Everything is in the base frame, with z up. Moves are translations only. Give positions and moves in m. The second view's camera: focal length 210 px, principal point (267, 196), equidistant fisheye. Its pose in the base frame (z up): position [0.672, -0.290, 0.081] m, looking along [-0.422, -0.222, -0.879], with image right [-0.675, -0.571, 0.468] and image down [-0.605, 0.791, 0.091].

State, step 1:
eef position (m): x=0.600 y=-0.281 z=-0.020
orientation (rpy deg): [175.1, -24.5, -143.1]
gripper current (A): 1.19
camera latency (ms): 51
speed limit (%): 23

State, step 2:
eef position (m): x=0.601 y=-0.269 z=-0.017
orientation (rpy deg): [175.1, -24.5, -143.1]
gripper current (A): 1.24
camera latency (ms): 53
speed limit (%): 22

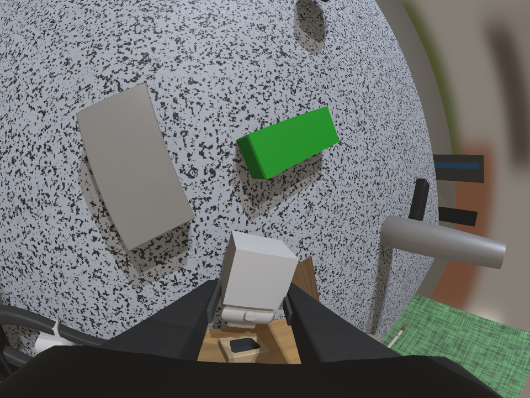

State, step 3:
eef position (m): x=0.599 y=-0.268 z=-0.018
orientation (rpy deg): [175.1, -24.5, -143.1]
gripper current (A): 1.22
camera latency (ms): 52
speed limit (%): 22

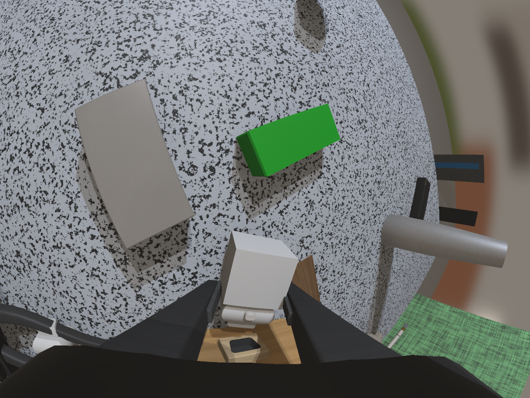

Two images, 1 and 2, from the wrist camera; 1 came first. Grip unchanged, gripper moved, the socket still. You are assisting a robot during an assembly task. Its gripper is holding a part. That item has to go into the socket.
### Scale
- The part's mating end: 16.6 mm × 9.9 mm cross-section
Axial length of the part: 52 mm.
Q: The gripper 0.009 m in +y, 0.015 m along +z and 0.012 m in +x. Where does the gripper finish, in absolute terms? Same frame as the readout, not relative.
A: x=0.611 y=-0.259 z=-0.003

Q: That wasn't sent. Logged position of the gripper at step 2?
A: x=0.601 y=-0.269 z=-0.017

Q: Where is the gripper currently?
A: x=0.599 y=-0.268 z=-0.018
